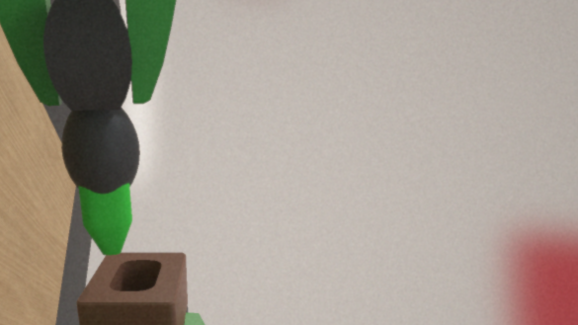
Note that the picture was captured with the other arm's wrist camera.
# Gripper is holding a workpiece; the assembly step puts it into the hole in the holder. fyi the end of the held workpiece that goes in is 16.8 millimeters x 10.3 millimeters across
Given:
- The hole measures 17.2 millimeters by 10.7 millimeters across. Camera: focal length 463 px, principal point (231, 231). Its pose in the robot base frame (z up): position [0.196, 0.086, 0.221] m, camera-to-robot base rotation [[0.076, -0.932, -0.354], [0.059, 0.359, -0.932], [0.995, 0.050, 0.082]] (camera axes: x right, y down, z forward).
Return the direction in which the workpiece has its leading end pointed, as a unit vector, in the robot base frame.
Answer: [-1.00, 0.01, 0.08]
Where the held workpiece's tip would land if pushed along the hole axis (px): (115, 282)
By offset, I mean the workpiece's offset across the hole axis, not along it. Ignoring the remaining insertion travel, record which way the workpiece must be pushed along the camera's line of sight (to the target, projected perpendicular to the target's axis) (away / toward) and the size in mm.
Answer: Away, 2.8 mm
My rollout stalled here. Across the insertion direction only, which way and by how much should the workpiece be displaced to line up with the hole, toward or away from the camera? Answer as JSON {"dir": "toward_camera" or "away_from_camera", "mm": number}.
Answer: {"dir": "away_from_camera", "mm": 2.8}
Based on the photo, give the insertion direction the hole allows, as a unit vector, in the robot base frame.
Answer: [-1.00, 0.01, 0.08]
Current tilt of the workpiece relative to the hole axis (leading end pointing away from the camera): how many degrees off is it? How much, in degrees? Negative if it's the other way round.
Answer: 0
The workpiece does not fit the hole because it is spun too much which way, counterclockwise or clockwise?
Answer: counterclockwise
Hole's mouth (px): (136, 274)
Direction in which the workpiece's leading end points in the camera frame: [0.00, 0.94, 0.35]
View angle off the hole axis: 65°
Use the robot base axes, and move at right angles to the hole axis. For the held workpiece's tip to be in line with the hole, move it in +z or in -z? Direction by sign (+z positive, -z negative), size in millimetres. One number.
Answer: +4.6
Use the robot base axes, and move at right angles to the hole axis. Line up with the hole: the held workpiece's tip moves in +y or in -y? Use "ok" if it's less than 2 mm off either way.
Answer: -y
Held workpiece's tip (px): (111, 249)
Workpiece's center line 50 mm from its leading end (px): (87, 8)
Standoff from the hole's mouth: 8.4 mm
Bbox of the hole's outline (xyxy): [109, 260, 161, 291]
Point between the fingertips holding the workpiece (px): (97, 104)
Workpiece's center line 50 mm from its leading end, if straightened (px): (88, 8)
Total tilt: 0°
